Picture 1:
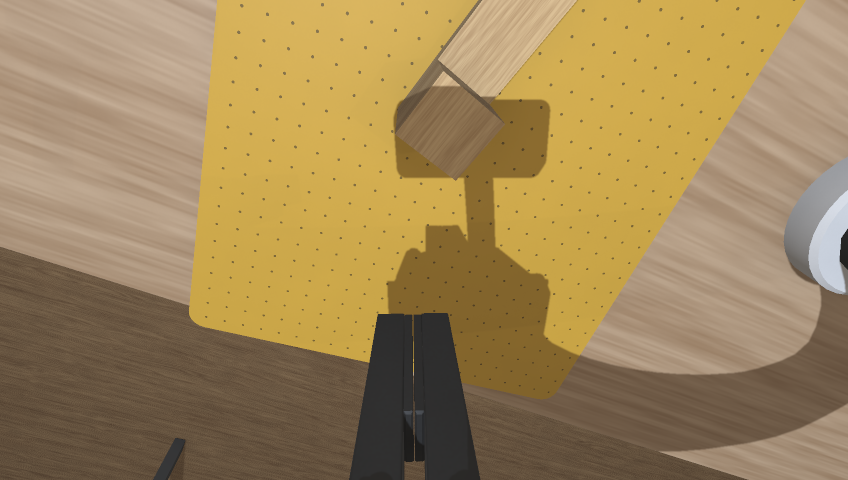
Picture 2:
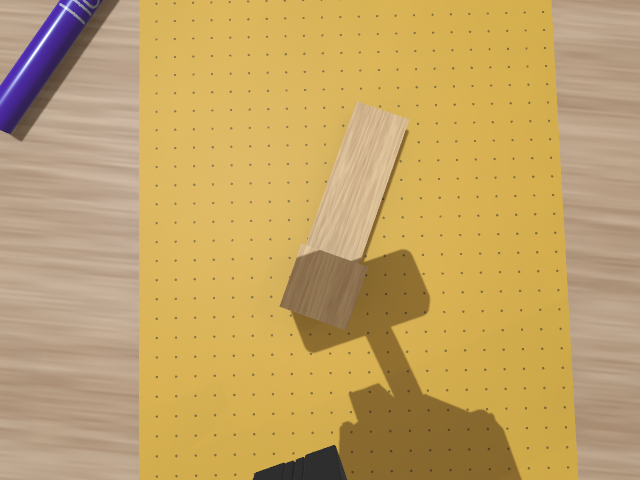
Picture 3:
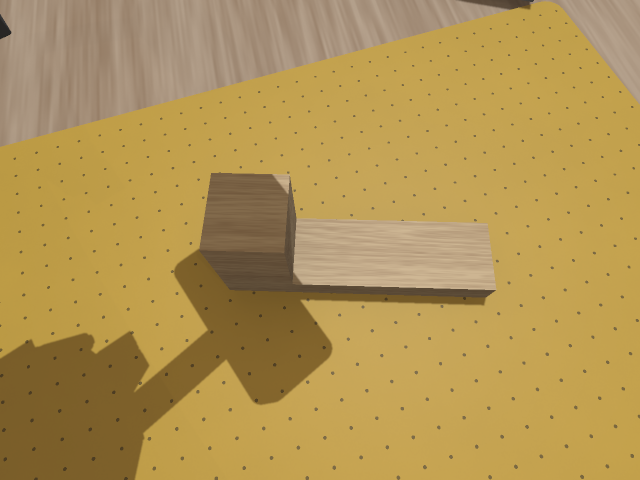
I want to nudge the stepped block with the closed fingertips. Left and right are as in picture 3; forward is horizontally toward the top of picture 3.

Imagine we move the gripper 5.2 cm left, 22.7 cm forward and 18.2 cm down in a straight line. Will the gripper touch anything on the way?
Yes
